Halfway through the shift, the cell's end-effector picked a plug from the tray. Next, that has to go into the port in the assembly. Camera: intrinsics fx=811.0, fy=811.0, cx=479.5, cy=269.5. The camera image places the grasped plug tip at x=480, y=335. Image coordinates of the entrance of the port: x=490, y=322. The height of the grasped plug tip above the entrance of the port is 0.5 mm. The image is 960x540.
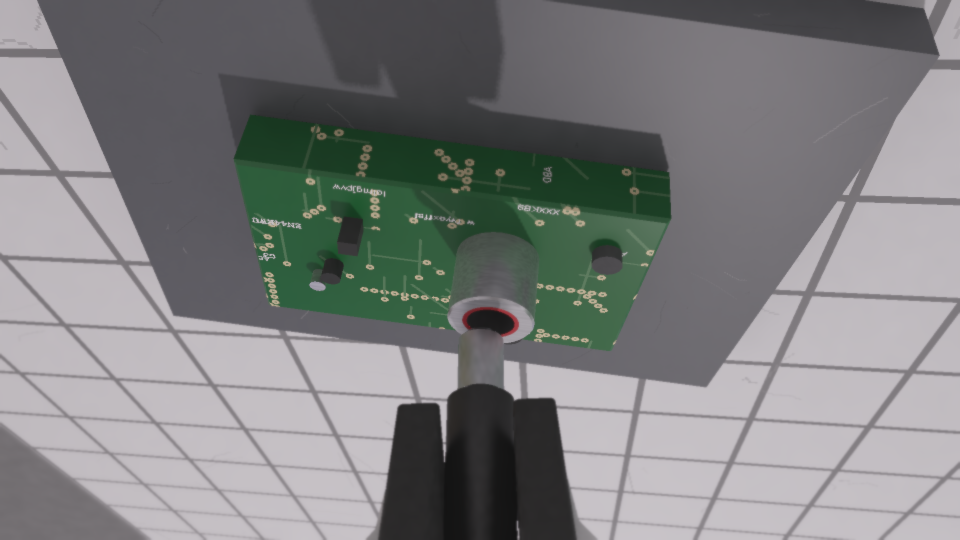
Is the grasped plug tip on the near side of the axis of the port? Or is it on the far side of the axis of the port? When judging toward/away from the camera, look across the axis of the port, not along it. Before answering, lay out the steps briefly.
Tip at x=480, y=335, port at x=490, y=322
Gap along the axis ≈ 0.5 mm
Pushed straight in, it lands at x=481, y=333
Its miss has a component of 11.9 px to the far side
Scale that way ≈ 2.73 px/mm
Offset = 11.9 / 2.73 = 4.4 mm
Final answer: far side
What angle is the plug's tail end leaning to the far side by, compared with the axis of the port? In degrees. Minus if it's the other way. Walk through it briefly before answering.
Tip at x=480, y=335
30 mm back along its center line: x=480, y=486
If it were straight, that would be at x=462, y=487
The difference has a component of 2.1 px to the near side
At about 2.09 px/mm, that's 2.1 / 2.09 = 1.0 mm
Its tail end leans asin(1.0 / 30) = 2° that way, so its tip points to the far side
Final answer: -2
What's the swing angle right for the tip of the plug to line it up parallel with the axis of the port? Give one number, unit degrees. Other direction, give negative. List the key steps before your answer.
Tip at x=480, y=335
30 mm back along its center line: x=480, y=486
If it were straight, that would be at x=462, y=487
The difference has a component of 17.5 px right
At about 5.92 px/mm, that's 17.5 / 5.92 = 3.0 mm
Its tail end leans asin(3.0 / 30) = 6° that way, so its tip points left
Final answer: +6
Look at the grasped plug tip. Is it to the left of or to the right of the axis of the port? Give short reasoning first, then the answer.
Tip at x=480, y=335, port at x=490, y=322
Gap along the axis ≈ 0.5 mm
Pushed straight in, it lands at x=481, y=333
Its miss has a component of 8.1 px left
Scale that way ≈ 5.3 px/mm
Offset = 8.1 / 5.3 = 1.5 mm
Final answer: left
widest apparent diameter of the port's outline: 48 px
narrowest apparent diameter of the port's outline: 25 px
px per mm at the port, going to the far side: 2.8
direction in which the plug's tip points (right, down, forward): [0.00, -0.80, 0.60]
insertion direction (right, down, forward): [0.10, -0.81, 0.57]
